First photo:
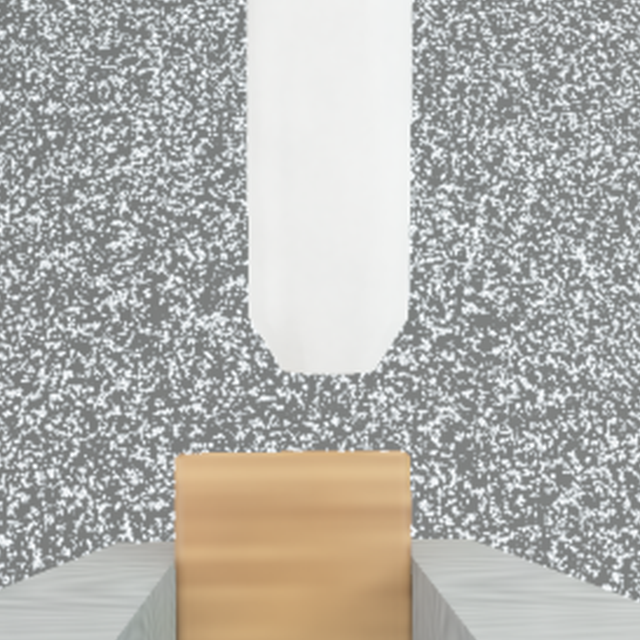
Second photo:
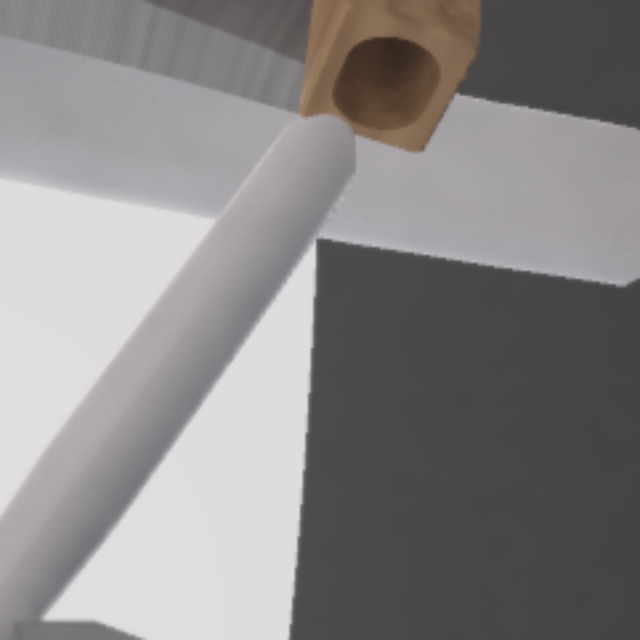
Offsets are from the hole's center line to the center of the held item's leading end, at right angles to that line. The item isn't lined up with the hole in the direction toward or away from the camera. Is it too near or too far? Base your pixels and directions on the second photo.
Too far

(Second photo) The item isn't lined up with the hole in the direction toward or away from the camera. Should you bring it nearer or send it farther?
Nearer

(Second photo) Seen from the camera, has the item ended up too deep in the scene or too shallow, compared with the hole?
Too deep

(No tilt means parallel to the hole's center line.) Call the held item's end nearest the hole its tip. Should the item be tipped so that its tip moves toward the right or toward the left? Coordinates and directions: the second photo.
Its tip should move toward the left.

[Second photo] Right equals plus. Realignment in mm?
4.7 mm
